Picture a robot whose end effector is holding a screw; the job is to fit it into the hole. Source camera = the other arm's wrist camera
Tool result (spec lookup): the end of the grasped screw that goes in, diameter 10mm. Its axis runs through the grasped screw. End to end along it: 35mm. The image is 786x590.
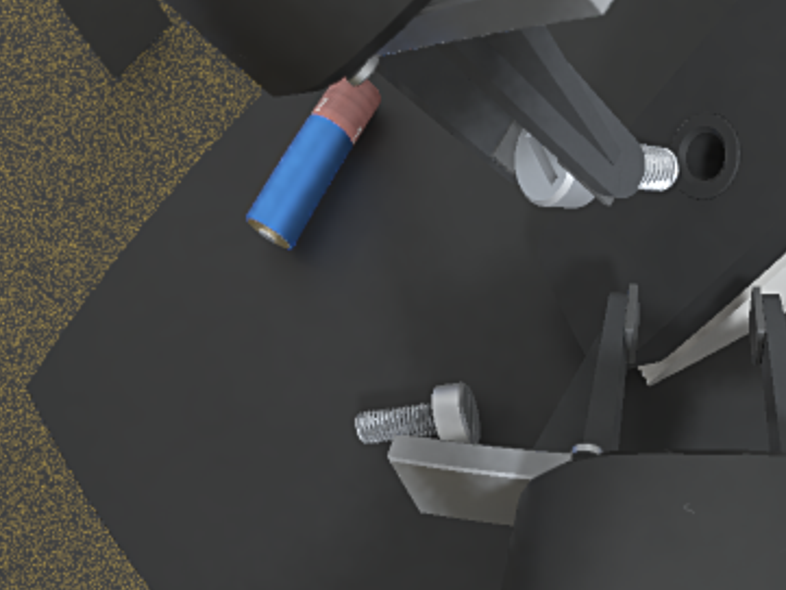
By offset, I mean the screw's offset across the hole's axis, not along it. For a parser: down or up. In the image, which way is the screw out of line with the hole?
down
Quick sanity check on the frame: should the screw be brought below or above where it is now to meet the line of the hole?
Above
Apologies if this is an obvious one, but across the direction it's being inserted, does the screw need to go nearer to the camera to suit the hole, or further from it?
nearer
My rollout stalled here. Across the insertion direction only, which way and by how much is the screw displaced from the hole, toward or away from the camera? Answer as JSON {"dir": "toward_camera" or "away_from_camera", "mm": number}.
{"dir": "away_from_camera", "mm": 4.0}
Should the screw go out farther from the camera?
No
